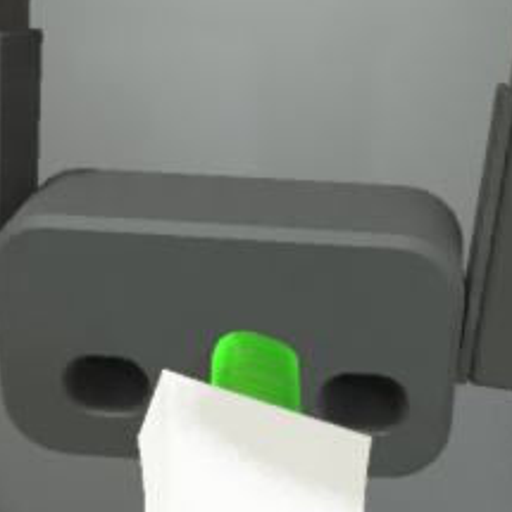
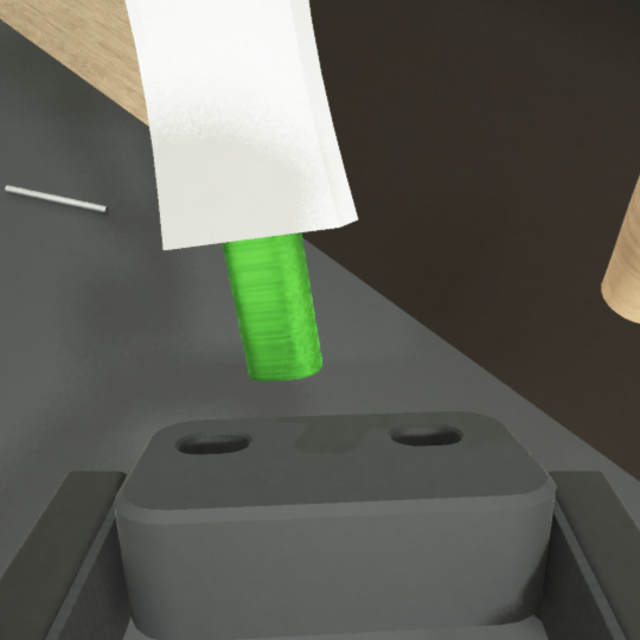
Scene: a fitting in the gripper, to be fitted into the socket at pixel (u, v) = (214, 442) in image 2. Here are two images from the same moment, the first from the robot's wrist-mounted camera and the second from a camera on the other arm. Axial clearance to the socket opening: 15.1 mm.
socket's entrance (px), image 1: (363, 404)

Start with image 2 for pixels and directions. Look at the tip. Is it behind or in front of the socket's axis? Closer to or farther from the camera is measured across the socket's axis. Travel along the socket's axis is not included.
in front

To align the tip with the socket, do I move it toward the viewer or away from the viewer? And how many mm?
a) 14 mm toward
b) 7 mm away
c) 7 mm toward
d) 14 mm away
d
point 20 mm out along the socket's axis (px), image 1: (352, 485)
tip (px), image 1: (255, 361)

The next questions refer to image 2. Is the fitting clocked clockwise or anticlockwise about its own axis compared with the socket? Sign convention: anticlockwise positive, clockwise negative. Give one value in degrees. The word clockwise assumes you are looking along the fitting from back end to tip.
-20

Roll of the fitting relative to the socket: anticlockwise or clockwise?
clockwise

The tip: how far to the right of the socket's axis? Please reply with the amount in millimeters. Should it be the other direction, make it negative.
11

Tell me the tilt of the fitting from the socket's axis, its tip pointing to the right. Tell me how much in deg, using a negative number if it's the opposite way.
8
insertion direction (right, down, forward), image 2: [0.01, 0.94, 0.35]
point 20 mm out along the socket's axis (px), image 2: (203, 319)
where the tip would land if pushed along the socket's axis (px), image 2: (290, 474)
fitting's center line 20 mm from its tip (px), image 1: (255, 447)
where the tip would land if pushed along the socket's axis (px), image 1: (271, 308)
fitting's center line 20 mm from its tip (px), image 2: (257, 217)

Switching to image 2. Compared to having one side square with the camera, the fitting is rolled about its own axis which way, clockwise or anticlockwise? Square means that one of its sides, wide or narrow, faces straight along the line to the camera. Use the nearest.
clockwise
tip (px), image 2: (286, 372)

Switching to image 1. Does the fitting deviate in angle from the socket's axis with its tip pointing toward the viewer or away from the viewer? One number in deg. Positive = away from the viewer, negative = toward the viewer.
2

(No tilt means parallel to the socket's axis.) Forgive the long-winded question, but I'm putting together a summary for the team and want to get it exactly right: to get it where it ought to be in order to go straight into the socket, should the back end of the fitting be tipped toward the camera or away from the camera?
Away

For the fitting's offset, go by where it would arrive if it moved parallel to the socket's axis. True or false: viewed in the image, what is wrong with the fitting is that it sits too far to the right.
False

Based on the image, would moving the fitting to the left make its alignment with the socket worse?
Yes
